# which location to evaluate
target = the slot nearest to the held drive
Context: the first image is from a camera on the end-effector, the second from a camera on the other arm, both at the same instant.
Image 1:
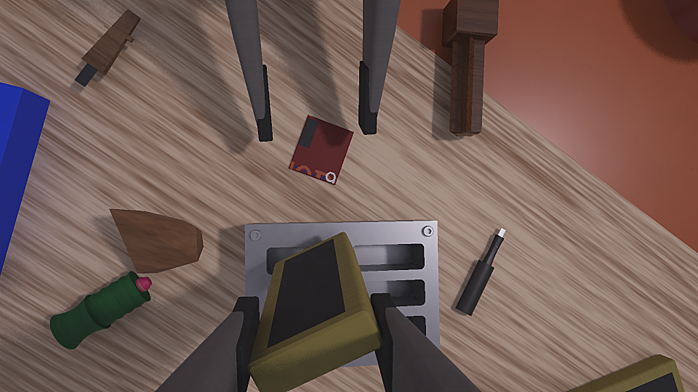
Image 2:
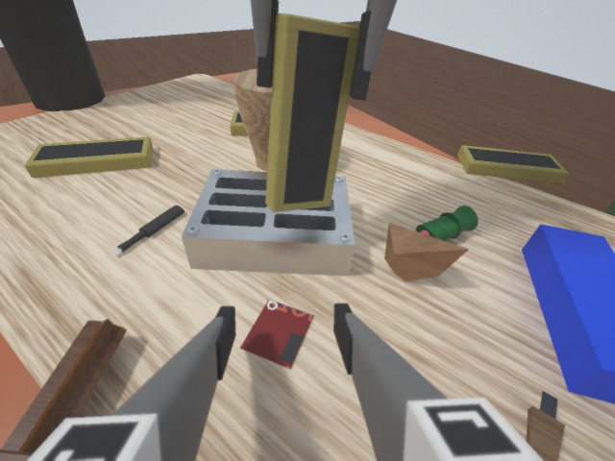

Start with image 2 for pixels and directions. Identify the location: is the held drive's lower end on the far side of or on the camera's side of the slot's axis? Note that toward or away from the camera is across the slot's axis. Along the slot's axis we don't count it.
Camera's side
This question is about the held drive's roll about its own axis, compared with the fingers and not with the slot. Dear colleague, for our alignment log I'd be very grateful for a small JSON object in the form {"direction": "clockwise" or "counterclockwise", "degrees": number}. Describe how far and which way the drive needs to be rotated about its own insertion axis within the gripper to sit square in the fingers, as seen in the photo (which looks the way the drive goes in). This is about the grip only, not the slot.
{"direction": "clockwise", "degrees": 25}
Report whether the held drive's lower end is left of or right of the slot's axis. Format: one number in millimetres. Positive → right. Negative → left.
-4.4
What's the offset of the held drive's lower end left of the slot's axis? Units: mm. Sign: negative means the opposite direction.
4.4
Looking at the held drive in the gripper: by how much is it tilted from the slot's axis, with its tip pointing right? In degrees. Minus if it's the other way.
-3
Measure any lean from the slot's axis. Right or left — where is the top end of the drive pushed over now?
It is pushed over to the right.
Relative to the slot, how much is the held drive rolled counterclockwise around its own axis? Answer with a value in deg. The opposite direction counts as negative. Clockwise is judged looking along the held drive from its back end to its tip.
25
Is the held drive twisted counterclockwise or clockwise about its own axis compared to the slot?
Counterclockwise
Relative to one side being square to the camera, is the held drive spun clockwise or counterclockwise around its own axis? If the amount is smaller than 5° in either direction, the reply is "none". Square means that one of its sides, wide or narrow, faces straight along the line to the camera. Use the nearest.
Counterclockwise
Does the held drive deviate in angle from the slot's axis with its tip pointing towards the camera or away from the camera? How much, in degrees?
11° towards
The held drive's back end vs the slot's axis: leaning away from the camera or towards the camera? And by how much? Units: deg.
11° away
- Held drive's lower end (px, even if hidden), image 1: (314, 258)
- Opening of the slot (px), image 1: (304, 260)
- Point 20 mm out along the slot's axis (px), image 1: (306, 264)
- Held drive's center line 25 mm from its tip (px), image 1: (315, 275)
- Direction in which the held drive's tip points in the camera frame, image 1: [-0.08, -0.16, 0.98]
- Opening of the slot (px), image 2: (304, 222)
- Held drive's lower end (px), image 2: (298, 205)
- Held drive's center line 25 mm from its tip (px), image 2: (303, 164)
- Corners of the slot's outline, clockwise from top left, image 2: (274, 213), (335, 216), (336, 230), (272, 227)
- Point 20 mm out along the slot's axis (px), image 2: (306, 196)
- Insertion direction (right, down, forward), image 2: [-0.06, 0.74, 0.68]
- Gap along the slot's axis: 15.0 mm
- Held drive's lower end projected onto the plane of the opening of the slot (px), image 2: (297, 224)
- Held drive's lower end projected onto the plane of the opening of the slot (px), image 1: (313, 255)
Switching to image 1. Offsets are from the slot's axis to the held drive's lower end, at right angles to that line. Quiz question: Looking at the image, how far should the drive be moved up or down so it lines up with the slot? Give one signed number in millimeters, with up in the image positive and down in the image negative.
-2.5 mm
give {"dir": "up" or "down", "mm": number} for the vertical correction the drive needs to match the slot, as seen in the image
{"dir": "down", "mm": 2.5}
